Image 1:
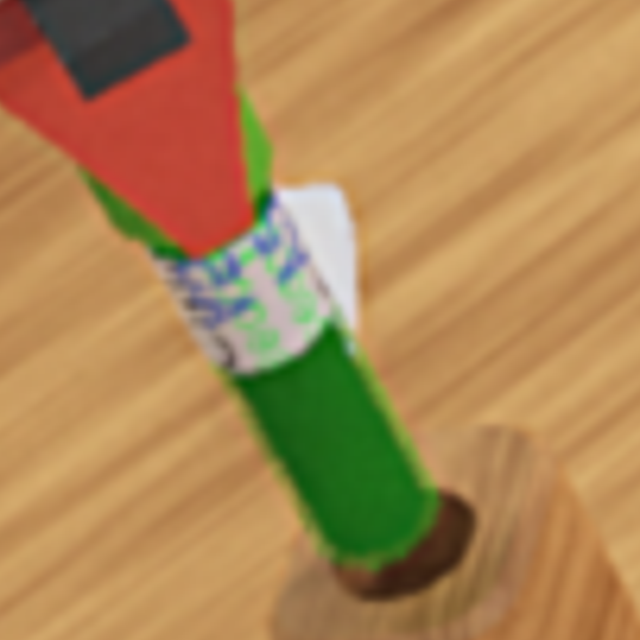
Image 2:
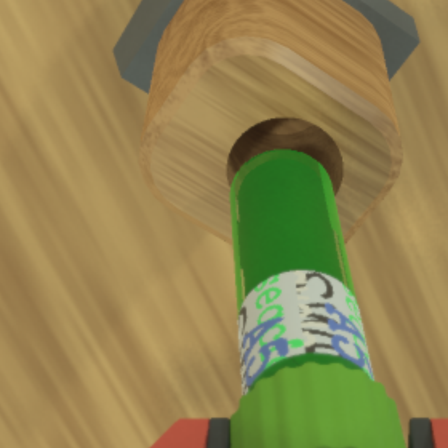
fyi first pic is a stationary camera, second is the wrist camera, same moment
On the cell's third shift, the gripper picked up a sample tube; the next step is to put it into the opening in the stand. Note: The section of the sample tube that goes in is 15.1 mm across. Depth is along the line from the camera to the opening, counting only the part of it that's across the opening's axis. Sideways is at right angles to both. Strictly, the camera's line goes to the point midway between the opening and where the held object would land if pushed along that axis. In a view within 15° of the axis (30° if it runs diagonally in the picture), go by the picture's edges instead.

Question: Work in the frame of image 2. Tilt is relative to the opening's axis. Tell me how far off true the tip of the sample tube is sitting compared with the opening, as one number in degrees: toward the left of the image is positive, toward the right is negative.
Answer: 3°
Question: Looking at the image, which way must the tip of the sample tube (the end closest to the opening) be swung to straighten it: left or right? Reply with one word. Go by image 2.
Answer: right
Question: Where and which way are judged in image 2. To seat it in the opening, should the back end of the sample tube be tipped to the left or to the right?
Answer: left
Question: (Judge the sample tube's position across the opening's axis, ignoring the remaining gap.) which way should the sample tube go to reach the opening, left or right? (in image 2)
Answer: right
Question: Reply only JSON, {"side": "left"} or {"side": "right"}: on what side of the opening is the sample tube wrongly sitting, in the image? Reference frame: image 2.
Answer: {"side": "left"}
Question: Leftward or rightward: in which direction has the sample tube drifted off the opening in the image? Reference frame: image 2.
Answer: Leftward
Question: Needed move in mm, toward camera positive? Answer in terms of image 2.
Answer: 1.3 mm
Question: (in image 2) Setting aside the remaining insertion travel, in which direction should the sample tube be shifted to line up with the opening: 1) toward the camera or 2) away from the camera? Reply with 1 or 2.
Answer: 1
